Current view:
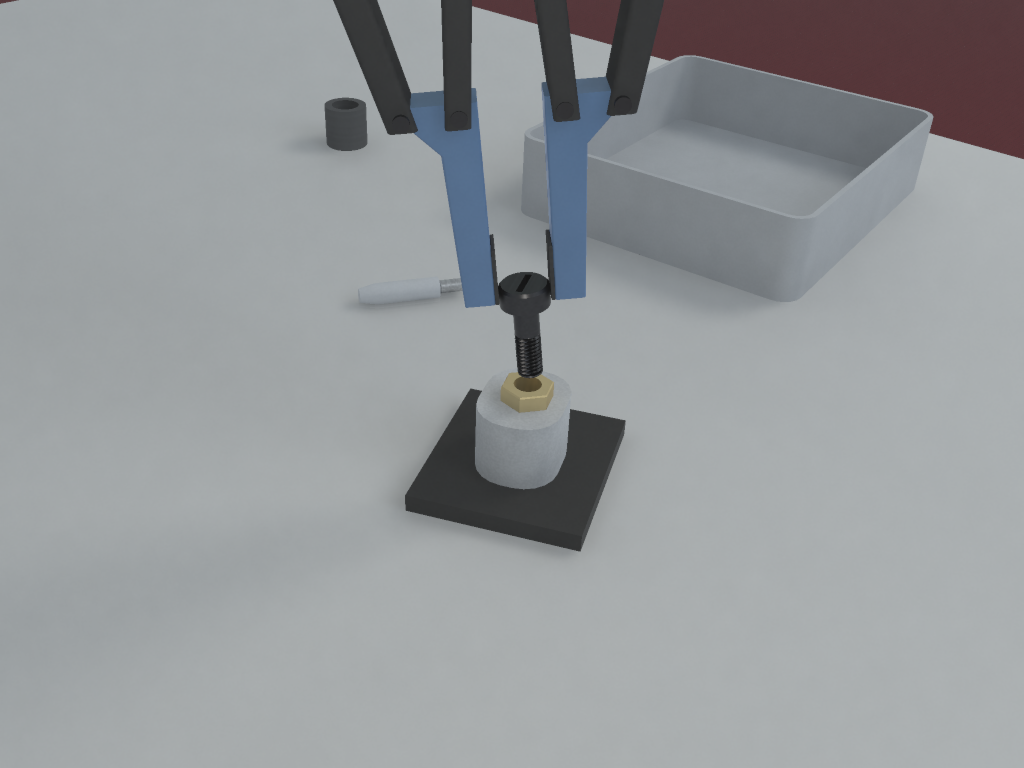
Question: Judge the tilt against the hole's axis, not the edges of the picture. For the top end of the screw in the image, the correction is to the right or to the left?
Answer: right

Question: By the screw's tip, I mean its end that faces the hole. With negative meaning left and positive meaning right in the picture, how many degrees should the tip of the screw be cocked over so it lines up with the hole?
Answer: -6°

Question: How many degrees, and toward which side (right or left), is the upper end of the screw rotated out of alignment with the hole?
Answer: 6° to the left

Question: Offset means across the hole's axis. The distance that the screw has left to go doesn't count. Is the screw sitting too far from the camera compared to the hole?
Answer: No

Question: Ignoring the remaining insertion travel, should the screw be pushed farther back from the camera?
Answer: Yes.

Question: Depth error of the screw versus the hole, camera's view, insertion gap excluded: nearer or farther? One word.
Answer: nearer
